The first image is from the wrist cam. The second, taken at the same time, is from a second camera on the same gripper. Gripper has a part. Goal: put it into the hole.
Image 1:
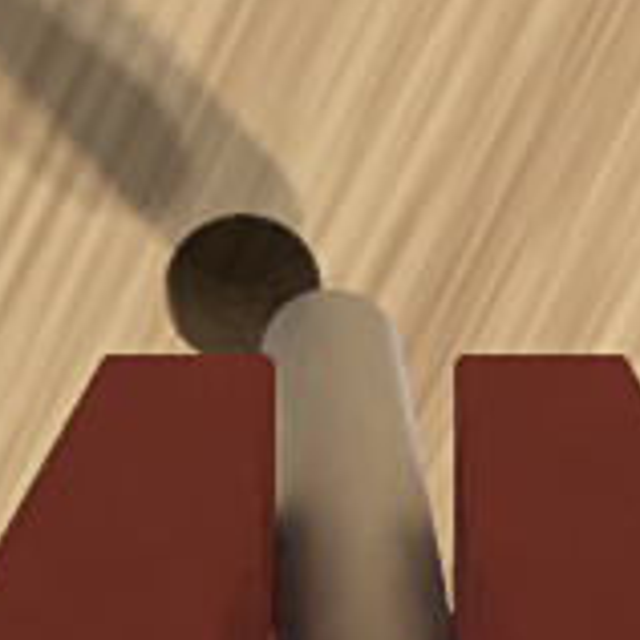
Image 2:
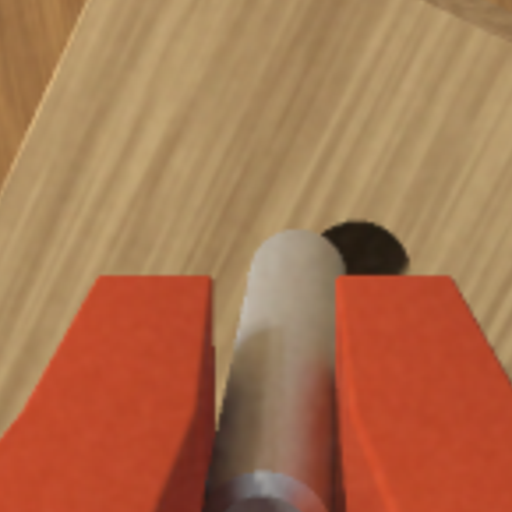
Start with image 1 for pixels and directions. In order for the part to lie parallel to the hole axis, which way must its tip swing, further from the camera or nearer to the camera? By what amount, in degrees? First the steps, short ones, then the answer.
If it were straight, the part would be seen about 17° from end-on
It's seen about 17° from end-on
Its back end leans 17 - 17 = 0°
Answer: 0°
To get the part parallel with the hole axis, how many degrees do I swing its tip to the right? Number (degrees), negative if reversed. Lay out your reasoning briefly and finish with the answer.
Tip at [330, 350]
30 mm back along its center line: [353, 547]
If it were straight, that would be at [353, 539]
The difference has a component of 0.5 px to the left
At about 22.45 px/mm, that's 0.5 / 22.45 = 0.0 mm
Its back end leans asin(0.0 / 30) = 0° that way
Answer: 0
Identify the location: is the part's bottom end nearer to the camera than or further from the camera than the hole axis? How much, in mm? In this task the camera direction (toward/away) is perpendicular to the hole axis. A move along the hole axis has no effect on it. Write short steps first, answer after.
Image 1: tip at [330, 350], hole at [242, 290]
Image 2: tip at [297, 271], hole at [356, 272]
Let g be the gap along the axis, d the offset away from image 1's camera, and s the offset to the right in image 1
s ≈ 4.5 mm
In image 1 it looks 3.3 mm out along the axis: 0.26 g + 0.96 d - 0.05 s = 3.3
In image 2 it looks 0.1 mm out along the axis: 0.28 g - 0.96 d + 0.07 s = 0.1
Solving: g = 6.1 mm, d = 2.0 mm
Answer: further, 2.0 mm
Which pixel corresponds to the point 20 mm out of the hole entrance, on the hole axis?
[245, 396]
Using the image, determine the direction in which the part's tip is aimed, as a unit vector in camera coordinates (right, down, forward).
[-0.04, -0.28, 0.96]
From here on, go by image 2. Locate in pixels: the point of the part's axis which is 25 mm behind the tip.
[285, 368]
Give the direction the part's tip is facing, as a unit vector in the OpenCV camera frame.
[0.04, -0.25, 0.97]
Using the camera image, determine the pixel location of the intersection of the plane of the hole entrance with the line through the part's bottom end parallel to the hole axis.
[300, 251]
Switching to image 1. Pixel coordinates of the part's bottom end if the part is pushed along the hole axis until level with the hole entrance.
[326, 319]
